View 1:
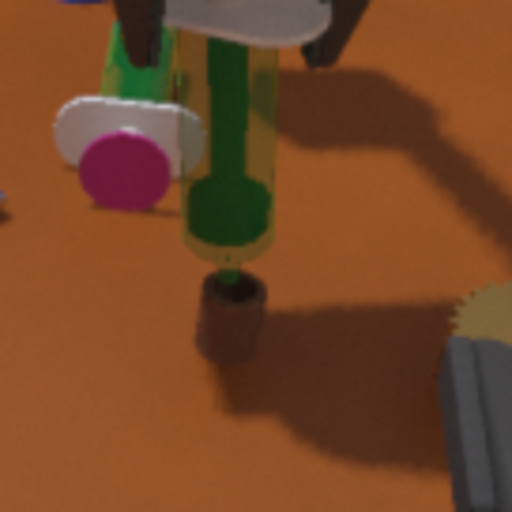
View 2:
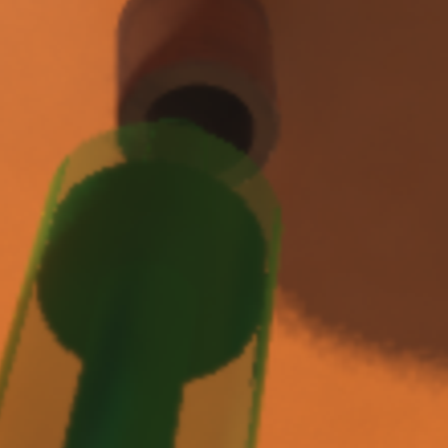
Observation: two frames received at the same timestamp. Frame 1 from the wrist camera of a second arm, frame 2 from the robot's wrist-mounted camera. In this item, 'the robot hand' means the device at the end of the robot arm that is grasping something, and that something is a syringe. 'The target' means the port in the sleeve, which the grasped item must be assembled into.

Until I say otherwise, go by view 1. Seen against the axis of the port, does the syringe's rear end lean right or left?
left
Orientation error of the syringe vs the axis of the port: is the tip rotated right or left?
right
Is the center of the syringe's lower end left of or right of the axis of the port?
left
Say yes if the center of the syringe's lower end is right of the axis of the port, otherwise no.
no
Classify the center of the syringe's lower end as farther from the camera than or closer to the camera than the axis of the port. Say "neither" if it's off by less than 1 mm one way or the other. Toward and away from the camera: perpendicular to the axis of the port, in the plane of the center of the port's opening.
neither
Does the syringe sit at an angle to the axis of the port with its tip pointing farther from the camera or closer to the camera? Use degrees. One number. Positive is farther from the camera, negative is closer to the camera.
3
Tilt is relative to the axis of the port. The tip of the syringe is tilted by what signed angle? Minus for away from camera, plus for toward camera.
-3°
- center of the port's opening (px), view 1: [235, 287]
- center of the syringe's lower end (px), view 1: [228, 277]
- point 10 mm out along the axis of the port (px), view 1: [241, 249]
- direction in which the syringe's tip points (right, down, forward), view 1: [0.03, 0.77, 0.64]
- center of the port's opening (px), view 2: [198, 131]
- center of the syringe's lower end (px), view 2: [179, 140]
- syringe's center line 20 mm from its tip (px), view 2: [148, 294]
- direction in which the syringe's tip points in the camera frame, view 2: [0.17, -0.72, 0.67]
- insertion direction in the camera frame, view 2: [0.04, -0.73, 0.69]
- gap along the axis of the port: 2.3 mm
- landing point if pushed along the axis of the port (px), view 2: [178, 124]
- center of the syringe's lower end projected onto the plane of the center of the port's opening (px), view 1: [226, 286]
